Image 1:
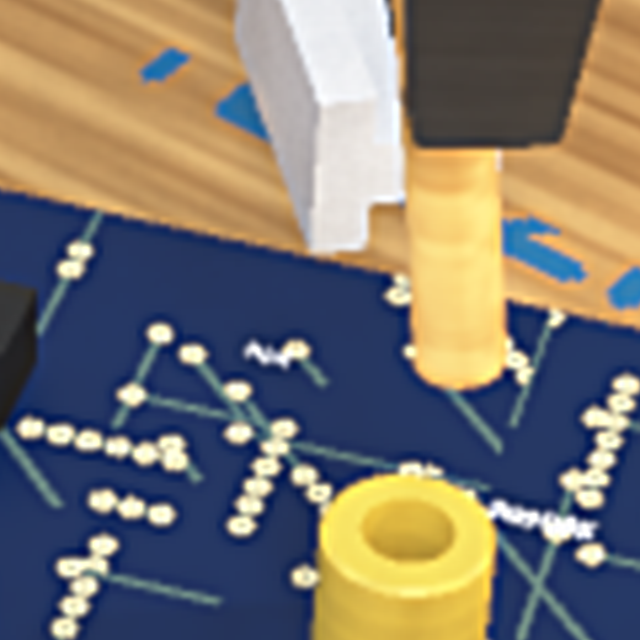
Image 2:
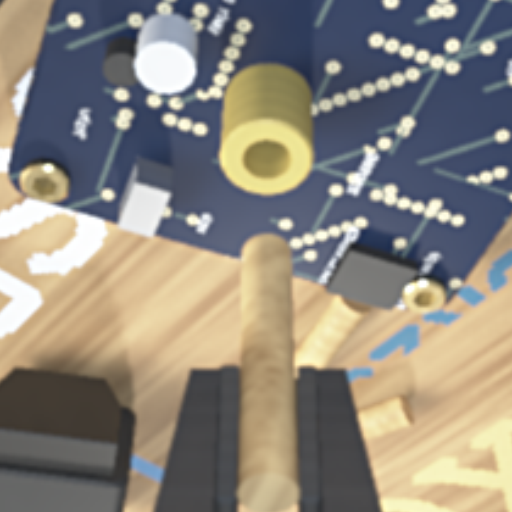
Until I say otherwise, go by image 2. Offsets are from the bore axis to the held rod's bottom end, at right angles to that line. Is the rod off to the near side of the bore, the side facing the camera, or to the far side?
far

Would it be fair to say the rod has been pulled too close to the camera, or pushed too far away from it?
pushed

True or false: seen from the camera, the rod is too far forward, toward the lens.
False

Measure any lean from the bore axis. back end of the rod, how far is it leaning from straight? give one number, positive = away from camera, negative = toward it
-6°

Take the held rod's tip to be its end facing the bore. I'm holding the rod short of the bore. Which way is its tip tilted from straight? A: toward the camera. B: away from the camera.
B

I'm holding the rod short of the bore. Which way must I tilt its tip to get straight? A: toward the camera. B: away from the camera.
A
